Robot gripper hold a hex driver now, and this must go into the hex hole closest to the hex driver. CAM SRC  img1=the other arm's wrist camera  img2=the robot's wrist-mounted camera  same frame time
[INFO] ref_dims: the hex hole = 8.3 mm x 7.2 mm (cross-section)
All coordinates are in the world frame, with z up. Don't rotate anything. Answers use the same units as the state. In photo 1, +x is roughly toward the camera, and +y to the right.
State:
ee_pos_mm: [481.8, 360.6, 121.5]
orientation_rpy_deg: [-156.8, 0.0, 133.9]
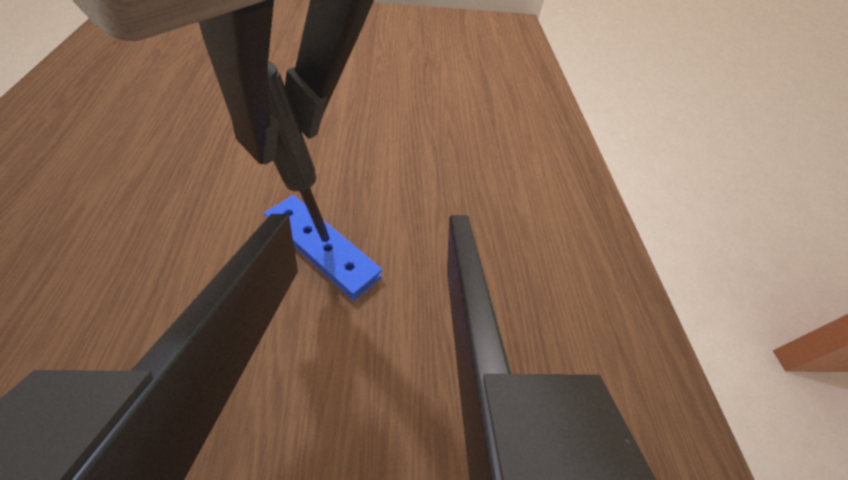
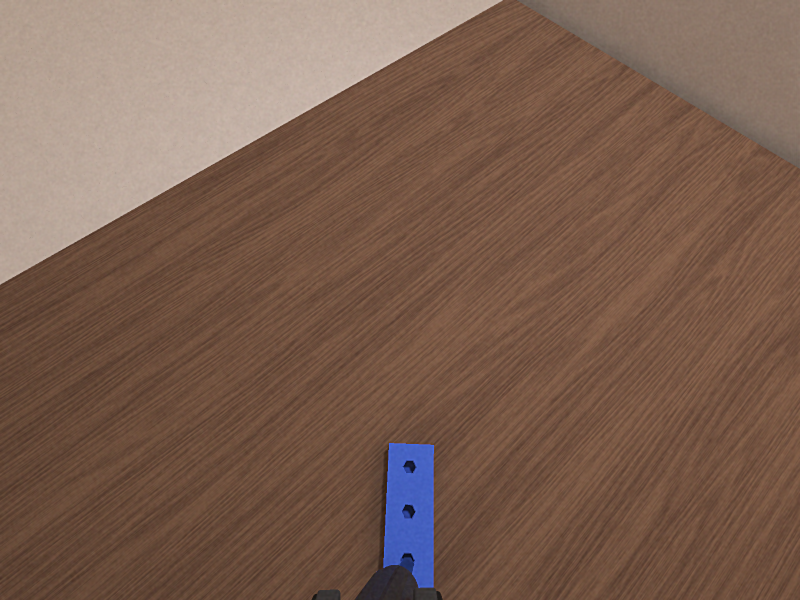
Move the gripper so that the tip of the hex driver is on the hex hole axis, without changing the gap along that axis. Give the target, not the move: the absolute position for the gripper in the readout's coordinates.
[482.5, 361.2, 121.5]
